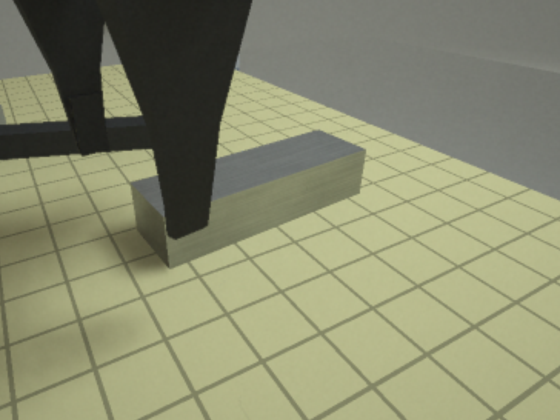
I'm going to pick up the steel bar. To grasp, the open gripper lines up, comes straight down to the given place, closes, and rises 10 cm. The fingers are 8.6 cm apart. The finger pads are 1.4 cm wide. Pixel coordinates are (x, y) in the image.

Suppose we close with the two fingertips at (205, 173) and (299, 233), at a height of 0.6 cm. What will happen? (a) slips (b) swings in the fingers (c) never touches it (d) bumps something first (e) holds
e
